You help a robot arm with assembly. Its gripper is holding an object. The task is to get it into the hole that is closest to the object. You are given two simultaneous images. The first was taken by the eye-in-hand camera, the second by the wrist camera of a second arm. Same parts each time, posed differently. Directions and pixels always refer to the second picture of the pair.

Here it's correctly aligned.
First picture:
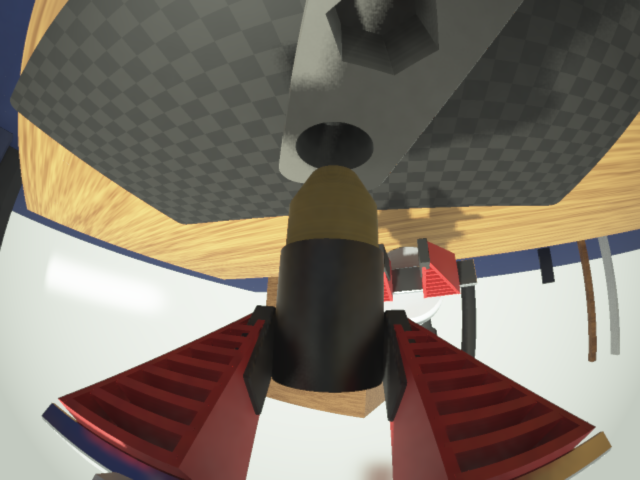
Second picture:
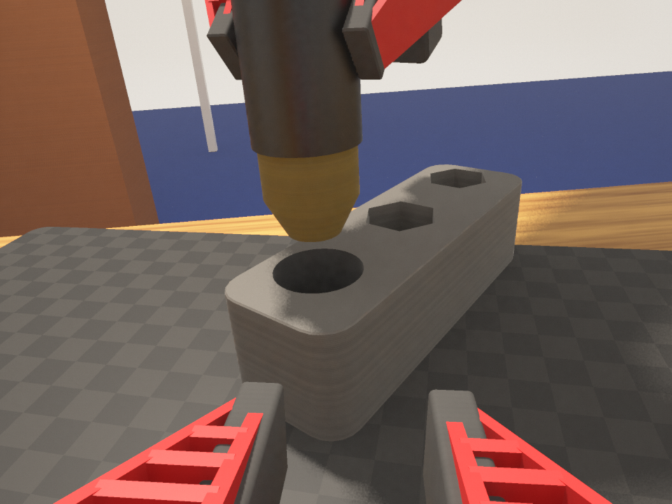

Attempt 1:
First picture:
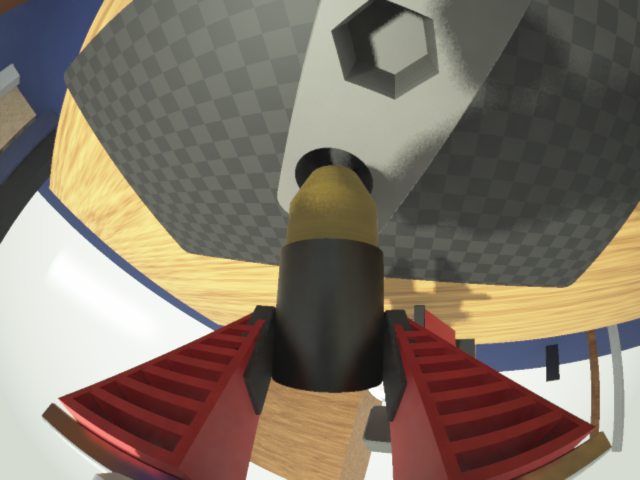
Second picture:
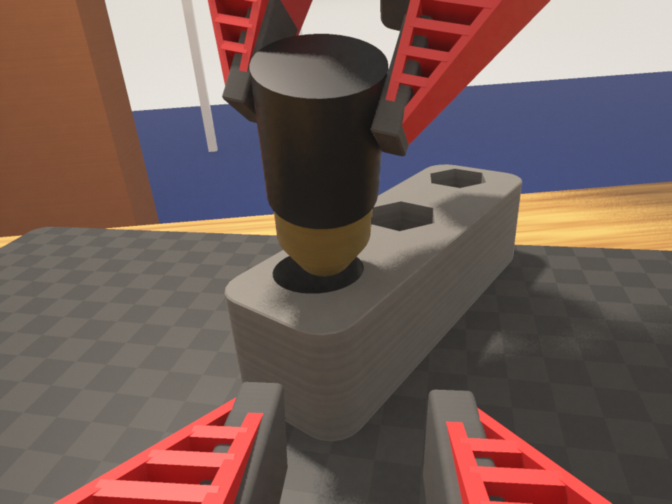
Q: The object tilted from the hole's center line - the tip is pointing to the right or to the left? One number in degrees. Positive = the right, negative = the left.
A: -1.9

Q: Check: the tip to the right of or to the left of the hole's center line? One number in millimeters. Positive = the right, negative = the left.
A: 2.6
